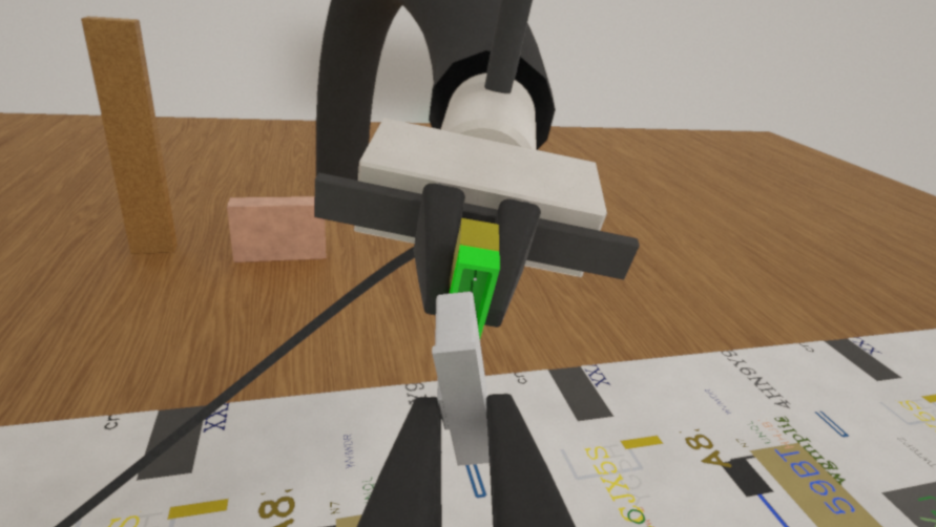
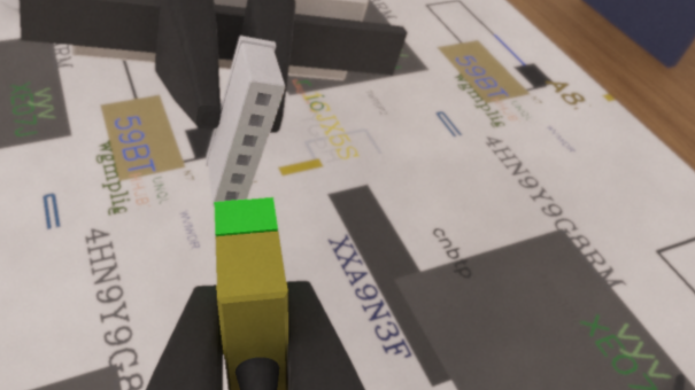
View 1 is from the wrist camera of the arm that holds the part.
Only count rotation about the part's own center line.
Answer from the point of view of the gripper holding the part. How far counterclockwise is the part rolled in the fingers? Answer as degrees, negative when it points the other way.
5
